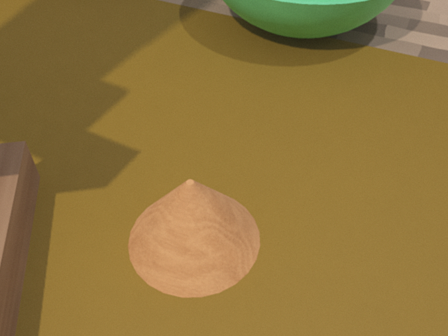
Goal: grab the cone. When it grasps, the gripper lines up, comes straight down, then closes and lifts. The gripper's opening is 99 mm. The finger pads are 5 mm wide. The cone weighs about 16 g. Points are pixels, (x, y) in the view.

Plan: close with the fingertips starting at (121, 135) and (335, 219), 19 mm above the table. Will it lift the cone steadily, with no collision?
No
